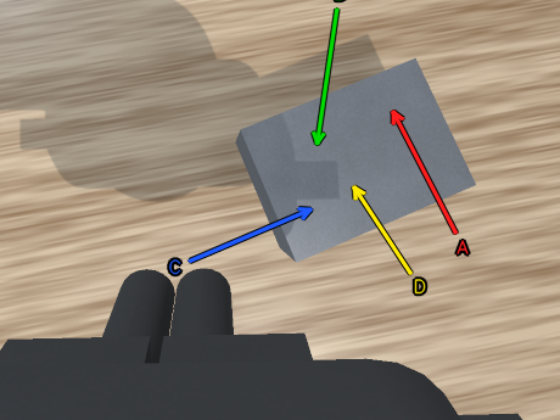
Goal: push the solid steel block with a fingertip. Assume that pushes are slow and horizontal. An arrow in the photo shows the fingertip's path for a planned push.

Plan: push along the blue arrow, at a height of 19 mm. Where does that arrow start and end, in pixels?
From [190, 260] to [310, 209]

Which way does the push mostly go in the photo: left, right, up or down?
right

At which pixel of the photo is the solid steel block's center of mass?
[341, 161]

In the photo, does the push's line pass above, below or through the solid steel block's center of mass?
Below it

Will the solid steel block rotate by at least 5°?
Yes.
